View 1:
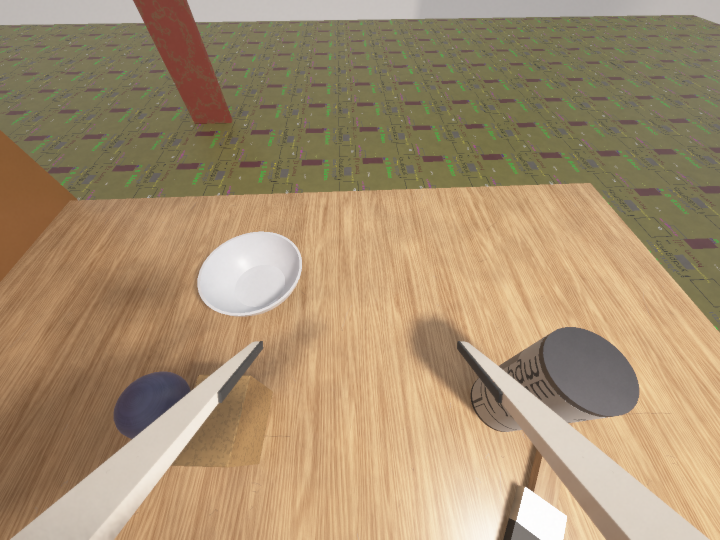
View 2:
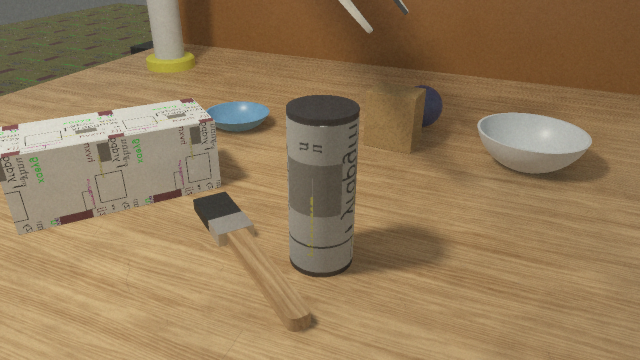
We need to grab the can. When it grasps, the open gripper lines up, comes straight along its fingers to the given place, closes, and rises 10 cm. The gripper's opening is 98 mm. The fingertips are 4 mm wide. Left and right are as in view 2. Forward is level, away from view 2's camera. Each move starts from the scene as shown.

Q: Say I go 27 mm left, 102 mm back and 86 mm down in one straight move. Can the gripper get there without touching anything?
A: No.

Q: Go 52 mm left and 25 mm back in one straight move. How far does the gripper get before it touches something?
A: All the way

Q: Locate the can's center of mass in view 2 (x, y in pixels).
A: [321, 188]

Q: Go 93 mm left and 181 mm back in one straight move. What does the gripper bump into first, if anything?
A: Nothing

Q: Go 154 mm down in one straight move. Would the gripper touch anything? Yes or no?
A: No

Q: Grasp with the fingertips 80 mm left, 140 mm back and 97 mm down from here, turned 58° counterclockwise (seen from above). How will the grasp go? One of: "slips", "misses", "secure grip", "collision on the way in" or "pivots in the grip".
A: slips

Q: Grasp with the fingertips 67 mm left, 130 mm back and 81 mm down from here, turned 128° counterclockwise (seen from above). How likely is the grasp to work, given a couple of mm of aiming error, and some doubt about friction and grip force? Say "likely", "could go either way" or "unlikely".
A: likely

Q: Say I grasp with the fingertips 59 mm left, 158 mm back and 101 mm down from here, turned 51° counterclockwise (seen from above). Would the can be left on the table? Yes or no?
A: Yes

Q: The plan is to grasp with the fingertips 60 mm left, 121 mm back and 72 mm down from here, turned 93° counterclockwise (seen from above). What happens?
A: It's held firmly, and lifts cleanly.

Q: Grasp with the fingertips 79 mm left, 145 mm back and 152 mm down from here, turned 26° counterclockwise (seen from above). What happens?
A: A finger catches its edge, and pushes it aside.
